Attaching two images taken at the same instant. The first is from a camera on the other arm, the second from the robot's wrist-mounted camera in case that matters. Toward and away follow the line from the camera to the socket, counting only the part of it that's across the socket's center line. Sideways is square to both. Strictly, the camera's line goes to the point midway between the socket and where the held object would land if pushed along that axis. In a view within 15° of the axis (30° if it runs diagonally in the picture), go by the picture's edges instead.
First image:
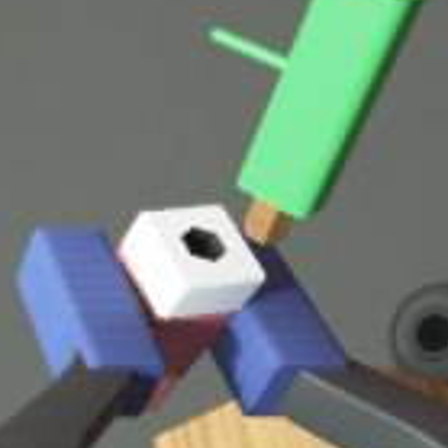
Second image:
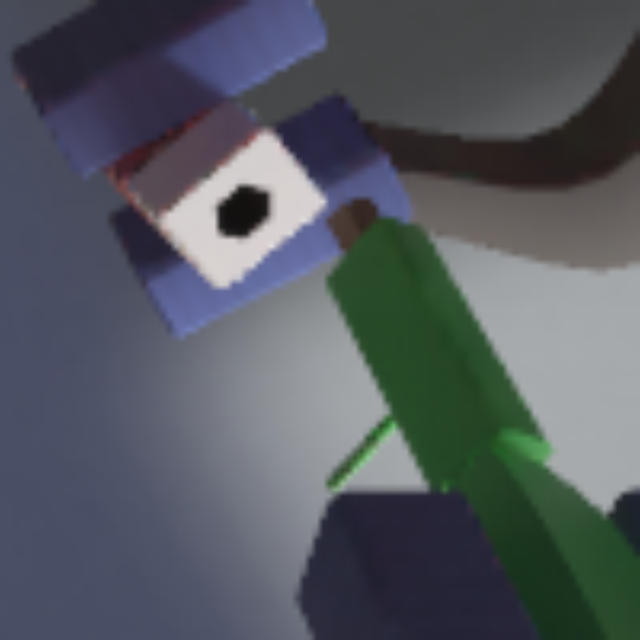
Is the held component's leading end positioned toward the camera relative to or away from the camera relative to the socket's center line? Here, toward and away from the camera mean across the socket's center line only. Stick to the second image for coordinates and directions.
away
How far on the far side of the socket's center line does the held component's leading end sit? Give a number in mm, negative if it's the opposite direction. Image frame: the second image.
0.9
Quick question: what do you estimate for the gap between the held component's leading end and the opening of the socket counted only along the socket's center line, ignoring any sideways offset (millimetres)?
9.5 mm
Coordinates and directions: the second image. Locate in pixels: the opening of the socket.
(243, 211)
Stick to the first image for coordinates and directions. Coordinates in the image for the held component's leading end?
(263, 233)
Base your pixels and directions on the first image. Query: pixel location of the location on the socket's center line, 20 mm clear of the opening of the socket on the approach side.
(284, 134)
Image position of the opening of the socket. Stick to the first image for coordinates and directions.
(203, 243)
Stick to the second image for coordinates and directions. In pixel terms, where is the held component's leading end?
(353, 217)
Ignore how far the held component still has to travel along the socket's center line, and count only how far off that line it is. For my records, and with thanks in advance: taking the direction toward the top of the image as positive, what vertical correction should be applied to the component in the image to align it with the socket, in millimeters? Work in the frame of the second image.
-5.6 mm
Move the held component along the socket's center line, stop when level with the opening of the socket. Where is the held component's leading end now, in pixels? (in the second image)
(297, 169)
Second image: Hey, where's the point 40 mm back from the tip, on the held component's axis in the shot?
(538, 560)
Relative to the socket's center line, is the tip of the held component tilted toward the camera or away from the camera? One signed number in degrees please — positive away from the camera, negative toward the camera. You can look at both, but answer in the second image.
1
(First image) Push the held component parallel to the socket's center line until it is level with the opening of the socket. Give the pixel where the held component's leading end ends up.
(224, 281)
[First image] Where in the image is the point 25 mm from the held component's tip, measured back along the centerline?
(350, 39)
